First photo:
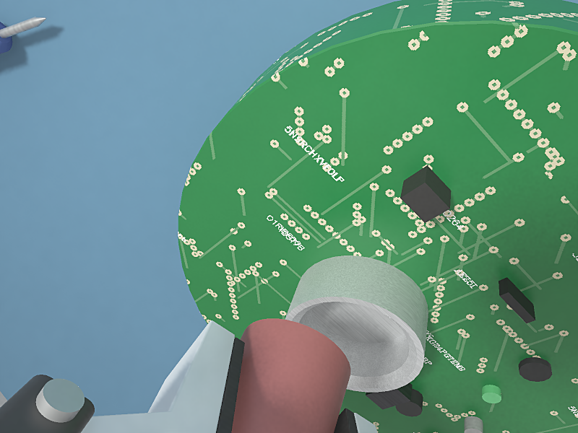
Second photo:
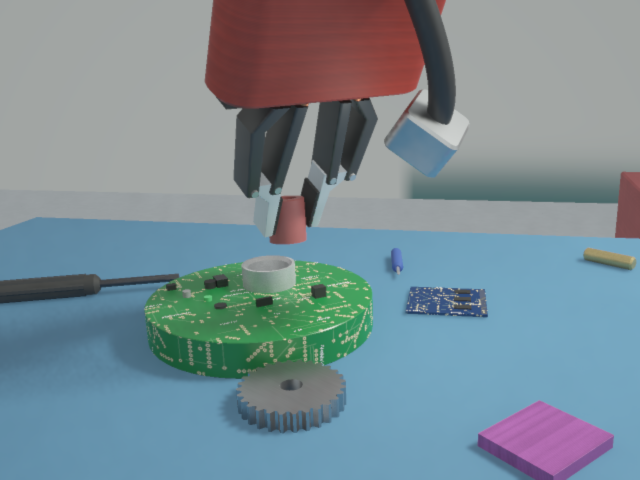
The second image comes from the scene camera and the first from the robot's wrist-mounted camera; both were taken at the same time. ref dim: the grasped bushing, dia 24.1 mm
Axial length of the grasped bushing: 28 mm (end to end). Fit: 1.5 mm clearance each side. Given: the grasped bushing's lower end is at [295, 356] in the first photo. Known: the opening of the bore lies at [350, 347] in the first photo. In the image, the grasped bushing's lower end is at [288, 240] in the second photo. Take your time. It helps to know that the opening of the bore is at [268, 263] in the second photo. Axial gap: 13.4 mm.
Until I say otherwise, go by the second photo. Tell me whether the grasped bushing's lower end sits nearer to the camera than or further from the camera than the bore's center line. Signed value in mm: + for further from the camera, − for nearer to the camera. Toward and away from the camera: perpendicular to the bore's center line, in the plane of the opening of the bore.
4
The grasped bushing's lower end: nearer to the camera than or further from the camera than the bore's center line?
further
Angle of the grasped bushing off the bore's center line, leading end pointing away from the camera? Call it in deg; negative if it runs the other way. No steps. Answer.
-4
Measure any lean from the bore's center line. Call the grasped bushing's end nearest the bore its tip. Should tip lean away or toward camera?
away
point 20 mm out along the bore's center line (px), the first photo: [332, 423]
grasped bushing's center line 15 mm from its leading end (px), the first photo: [269, 421]
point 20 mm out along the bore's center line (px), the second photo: [266, 233]
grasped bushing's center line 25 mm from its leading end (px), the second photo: [285, 202]
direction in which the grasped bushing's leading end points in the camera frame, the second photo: [0.06, 0.98, 0.20]
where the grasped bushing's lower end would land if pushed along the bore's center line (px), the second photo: [289, 260]
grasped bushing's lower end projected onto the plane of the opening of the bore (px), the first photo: [310, 310]
